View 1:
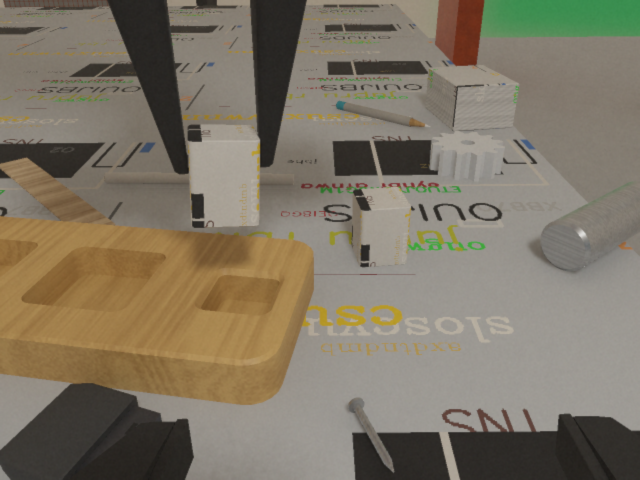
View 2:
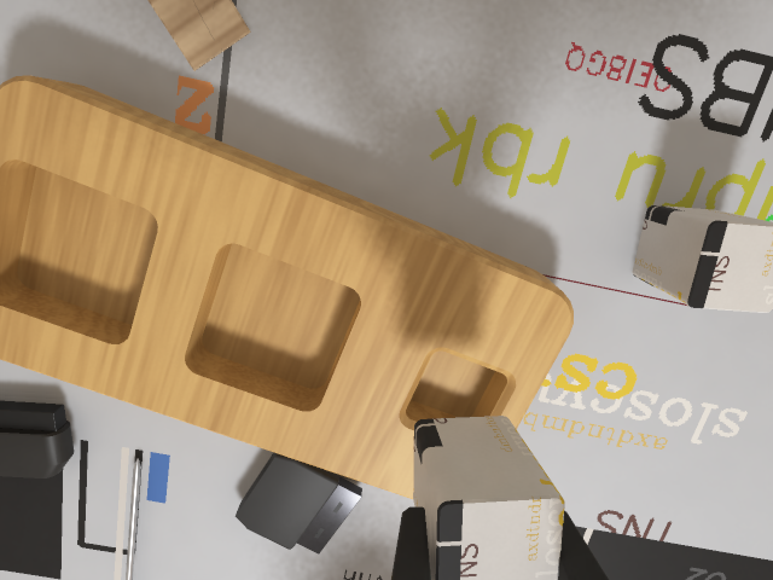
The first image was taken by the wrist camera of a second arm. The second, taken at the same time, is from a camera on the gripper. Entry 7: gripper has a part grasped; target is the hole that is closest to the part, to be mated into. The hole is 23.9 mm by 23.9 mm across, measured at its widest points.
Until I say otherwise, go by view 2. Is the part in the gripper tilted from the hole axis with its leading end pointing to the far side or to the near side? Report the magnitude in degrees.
far side, 3.2°
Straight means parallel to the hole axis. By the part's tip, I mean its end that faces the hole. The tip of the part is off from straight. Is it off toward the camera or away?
away
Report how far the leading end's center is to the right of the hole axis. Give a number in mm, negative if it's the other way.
-2.8
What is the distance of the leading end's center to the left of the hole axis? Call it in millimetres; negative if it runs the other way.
2.8
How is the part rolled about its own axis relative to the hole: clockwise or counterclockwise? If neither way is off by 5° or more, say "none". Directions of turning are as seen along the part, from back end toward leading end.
counterclockwise
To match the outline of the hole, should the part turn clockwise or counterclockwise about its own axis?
clockwise
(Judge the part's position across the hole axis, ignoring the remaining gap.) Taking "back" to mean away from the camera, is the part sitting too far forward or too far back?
too far forward
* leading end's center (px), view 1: (223, 215)
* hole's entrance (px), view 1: (241, 290)
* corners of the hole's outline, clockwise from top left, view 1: (220, 269), (280, 275), (264, 312), (198, 305)
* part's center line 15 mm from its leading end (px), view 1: (223, 172)
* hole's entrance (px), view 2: (457, 400)
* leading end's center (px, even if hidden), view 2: (460, 460)
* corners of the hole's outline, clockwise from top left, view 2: (435, 351), (512, 379), (476, 446), (402, 420)
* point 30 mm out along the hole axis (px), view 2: (475, 468)
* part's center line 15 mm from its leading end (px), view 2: (478, 503)
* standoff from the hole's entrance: 29.7 mm
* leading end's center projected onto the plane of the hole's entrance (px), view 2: (445, 394)
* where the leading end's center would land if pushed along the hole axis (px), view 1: (231, 288)
